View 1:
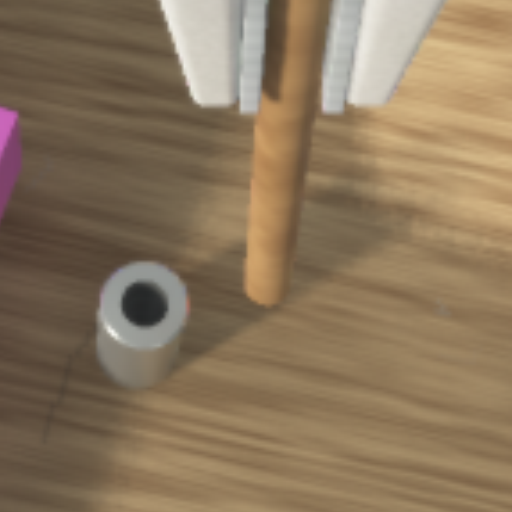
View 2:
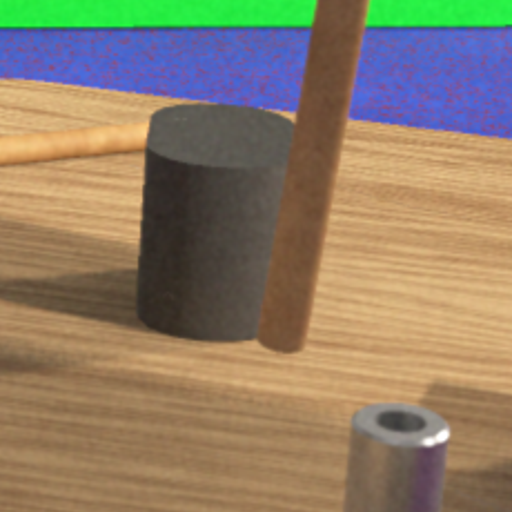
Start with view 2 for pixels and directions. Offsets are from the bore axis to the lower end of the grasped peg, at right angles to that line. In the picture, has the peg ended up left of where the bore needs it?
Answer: Yes

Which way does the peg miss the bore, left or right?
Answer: left

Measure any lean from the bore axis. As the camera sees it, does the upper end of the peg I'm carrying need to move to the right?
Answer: No

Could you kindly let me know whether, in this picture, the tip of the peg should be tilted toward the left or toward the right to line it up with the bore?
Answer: The tip should be tilted toward the right.

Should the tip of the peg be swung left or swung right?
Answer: It should be swung right.

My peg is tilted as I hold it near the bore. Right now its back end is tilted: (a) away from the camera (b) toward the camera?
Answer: b

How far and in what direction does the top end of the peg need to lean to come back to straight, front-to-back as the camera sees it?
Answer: 5° away from the camera

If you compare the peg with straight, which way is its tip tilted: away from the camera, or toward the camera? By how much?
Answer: Away from the camera, 5 degrees

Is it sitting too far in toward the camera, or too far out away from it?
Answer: Too far in toward the camera
